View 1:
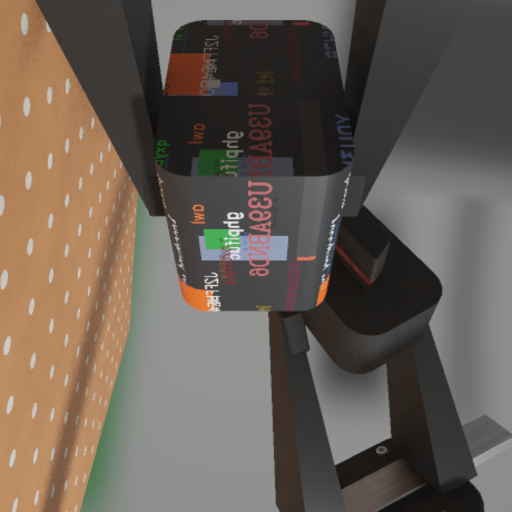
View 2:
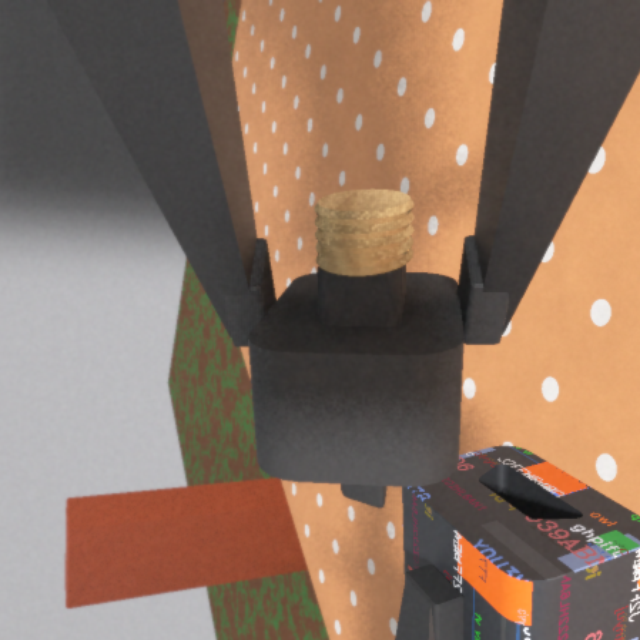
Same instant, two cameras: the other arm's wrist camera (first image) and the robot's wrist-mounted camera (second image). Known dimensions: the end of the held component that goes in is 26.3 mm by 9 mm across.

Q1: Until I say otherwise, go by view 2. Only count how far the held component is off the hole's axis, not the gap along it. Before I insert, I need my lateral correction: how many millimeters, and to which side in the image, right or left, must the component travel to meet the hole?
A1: 32.9 mm, right

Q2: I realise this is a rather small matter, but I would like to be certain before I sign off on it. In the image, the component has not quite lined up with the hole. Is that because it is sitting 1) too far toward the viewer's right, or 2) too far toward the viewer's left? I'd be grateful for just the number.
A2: 2

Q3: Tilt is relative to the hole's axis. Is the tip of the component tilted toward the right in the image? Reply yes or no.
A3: no

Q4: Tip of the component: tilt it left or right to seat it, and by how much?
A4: Right by 2.2°

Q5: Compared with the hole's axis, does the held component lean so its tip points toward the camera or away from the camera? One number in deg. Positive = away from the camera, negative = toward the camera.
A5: +3.1

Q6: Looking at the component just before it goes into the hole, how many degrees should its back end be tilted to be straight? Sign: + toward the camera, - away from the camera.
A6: -3.1°

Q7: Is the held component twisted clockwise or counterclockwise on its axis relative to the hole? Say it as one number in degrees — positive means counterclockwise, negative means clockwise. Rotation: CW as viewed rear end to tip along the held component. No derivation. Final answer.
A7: -30.6

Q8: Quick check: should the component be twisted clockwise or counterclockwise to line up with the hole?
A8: counterclockwise

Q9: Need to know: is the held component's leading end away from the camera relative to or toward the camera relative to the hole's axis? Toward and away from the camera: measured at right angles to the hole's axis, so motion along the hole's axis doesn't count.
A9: toward

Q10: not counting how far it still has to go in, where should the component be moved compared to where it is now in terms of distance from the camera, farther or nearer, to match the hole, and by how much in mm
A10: farther, 11.6 mm
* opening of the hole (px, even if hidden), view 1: (242, 222)
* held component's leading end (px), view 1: (358, 225)
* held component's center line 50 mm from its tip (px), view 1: (337, 319)
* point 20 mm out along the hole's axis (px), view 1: (243, 265)
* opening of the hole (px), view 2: (522, 492)
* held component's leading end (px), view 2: (367, 473)
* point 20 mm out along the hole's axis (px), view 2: (525, 408)
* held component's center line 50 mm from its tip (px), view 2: (365, 231)
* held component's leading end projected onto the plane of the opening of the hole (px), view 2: (369, 516)
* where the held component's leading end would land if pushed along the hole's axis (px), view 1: (364, 203)
